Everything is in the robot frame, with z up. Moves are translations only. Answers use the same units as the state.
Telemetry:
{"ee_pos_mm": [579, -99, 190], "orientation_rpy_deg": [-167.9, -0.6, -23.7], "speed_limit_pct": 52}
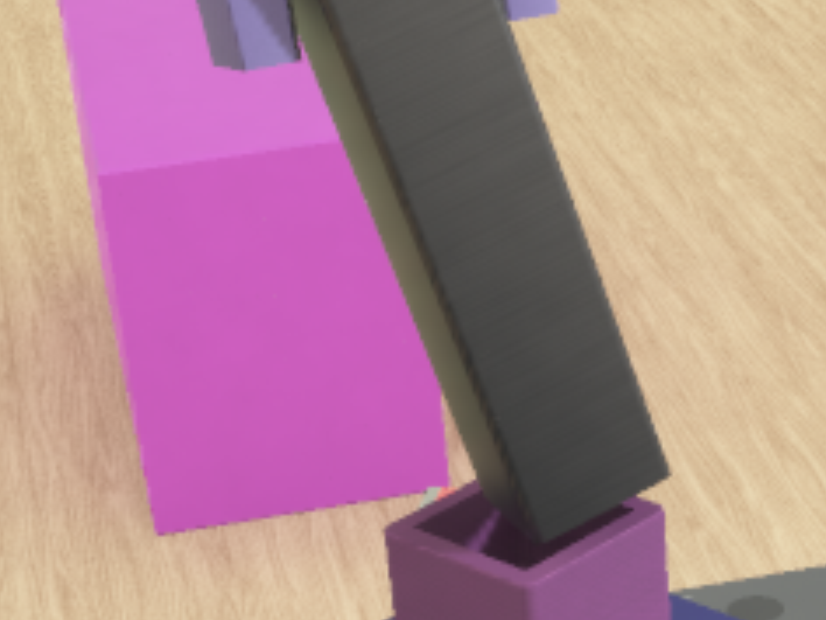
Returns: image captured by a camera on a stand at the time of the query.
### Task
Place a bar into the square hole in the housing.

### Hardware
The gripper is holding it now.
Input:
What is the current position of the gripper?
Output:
[579, -99, 190]
